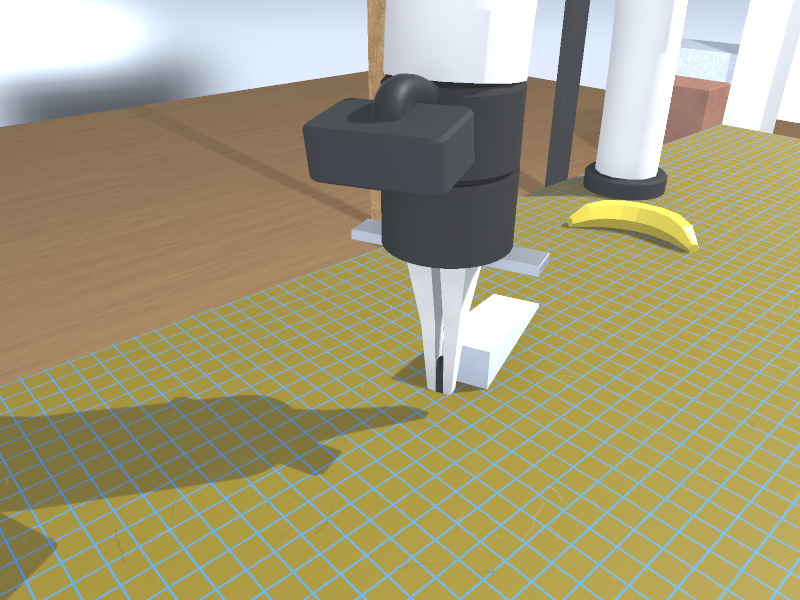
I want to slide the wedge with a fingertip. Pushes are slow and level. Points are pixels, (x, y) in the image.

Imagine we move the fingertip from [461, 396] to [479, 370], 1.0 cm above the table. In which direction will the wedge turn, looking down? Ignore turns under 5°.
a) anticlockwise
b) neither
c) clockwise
b
